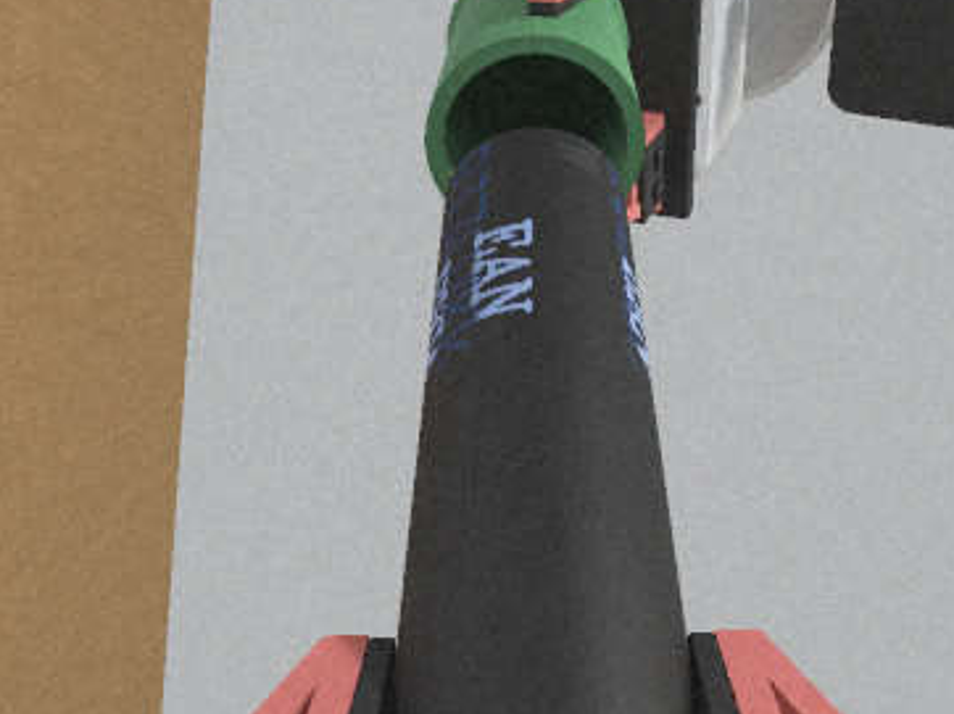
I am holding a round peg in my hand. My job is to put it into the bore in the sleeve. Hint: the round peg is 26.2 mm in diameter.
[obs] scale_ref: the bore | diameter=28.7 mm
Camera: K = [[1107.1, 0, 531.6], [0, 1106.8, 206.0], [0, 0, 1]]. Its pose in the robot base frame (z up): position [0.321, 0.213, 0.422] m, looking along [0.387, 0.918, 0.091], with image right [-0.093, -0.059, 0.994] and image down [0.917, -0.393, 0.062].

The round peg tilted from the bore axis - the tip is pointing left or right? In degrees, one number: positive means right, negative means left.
-1
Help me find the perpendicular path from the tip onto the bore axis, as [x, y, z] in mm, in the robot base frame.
[-4.5, 0.0, -0.5]
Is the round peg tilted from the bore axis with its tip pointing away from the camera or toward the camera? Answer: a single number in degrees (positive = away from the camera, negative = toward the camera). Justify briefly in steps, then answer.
If it were straight, the round peg would be seen about 22° from end-on
It's seen about 33° from end-on
Its tail end leans 33 - 22 = 11° away from the camera, so its tip points toward the camera
=> -11
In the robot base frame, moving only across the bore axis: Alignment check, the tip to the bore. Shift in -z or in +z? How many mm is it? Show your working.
Move right ≈ -0.2 mm, along [-0.07, -0.07, 0.99]
Move away from the camera ≈ -4.6 mm, along [1.00, -0.01, 0.07]
z: -0.2 × 0.99 + -4.6 × 0.07 = -0.5 mm
=> -z, 0.5 mm
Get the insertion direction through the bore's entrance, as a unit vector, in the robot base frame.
[0.00, 1.00, 0.07]
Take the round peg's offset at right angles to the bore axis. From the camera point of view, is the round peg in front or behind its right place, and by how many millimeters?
Behind, 4.6 mm
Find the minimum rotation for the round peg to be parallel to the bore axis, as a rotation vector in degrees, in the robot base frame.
[2, 1, -10]
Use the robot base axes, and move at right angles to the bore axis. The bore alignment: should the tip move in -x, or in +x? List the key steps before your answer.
Move right ≈ -0.2 mm, along [-0.07, -0.07, 0.99]
Move away from the camera ≈ -4.6 mm, along [1.00, -0.01, 0.07]
x: -0.2 × -0.07 + -4.6 × 1.0 = -4.6 mm
=> -x
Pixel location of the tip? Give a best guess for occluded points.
(535, 199)
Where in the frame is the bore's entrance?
(535, 143)
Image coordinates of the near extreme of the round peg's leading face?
(536, 132)
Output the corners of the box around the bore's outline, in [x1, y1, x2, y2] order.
[443, 54, 626, 227]
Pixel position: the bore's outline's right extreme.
(627, 145)
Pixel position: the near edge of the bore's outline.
(537, 53)
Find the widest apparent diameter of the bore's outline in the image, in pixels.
185 px
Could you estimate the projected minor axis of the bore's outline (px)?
173 px
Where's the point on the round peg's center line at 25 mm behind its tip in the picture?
(536, 306)
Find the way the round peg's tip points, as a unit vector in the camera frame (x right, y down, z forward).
[-0.01, -0.55, 0.83]
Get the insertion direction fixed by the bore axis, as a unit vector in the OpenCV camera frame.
[0.01, -0.39, 0.92]
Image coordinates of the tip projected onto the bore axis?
(534, 170)
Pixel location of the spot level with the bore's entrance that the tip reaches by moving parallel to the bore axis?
(535, 170)
